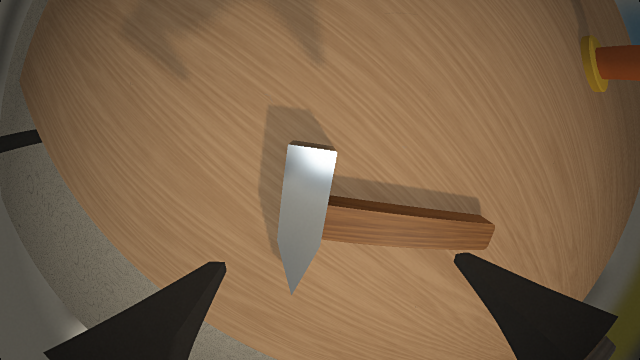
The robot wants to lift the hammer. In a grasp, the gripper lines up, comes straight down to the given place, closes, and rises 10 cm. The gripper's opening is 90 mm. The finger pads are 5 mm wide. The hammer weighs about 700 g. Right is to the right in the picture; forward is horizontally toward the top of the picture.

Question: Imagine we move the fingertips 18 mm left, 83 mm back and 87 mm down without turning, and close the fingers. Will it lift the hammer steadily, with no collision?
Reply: No
